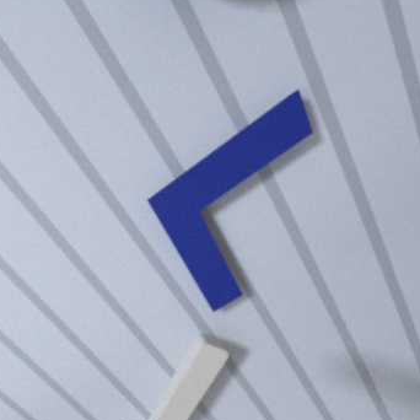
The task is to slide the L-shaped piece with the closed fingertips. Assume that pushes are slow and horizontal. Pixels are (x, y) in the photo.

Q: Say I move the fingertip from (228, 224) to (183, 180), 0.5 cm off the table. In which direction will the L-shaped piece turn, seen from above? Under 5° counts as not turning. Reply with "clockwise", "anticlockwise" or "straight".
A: straight
